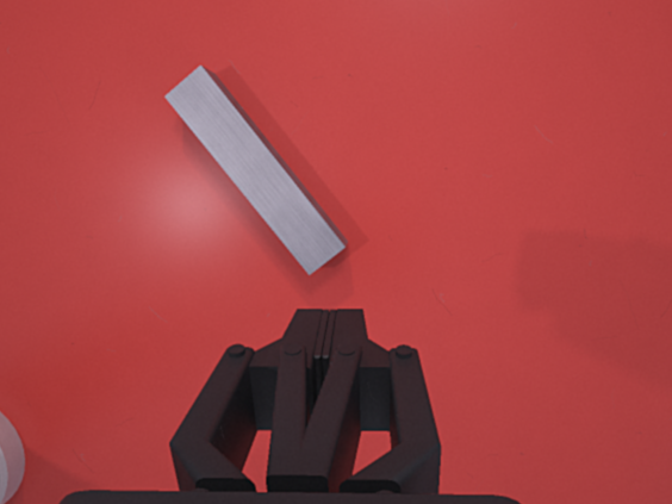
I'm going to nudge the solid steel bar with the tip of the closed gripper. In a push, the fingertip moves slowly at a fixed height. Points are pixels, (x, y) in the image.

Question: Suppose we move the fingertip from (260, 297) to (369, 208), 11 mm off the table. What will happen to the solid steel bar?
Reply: It slides, and turns counterclockwise by about 40° (seen from above).
